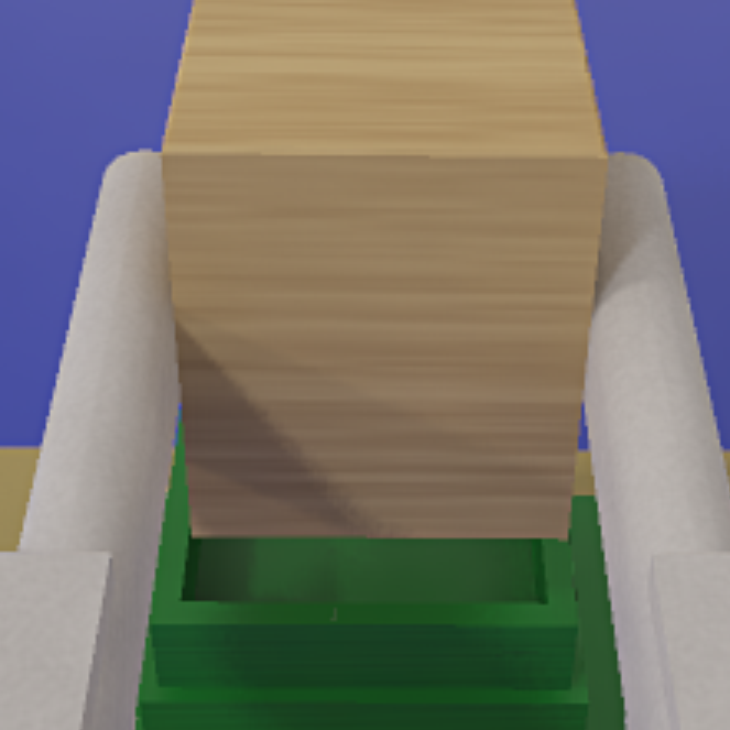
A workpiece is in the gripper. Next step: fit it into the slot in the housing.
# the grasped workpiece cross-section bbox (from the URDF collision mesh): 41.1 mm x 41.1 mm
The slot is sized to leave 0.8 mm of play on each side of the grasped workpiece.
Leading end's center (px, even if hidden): (380,416)
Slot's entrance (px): (366,470)
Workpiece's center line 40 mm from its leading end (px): (383,129)
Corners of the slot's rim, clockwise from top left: (211,357), (523,358), (548,603), (180,601)
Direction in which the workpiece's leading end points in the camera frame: [-0.01, 0.82, 0.58]
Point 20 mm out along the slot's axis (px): (366,351)
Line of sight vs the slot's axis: 44°
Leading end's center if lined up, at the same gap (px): (366,393)
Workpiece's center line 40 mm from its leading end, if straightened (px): (382,138)

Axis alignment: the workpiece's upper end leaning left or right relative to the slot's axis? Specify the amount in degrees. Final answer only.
0°

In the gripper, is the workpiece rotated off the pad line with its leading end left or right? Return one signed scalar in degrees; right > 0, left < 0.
0

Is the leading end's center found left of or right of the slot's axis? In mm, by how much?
Right, 1.7 mm

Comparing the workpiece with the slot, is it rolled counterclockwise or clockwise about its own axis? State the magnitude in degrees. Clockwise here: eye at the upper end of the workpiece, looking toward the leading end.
0°

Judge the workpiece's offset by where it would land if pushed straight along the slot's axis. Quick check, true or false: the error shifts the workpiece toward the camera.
True

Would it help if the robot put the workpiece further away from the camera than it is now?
Yes

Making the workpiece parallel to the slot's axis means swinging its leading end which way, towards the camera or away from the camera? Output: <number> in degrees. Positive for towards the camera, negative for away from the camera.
-3

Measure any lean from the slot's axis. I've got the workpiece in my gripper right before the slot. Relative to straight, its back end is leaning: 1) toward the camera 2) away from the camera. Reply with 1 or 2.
2
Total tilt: 3°
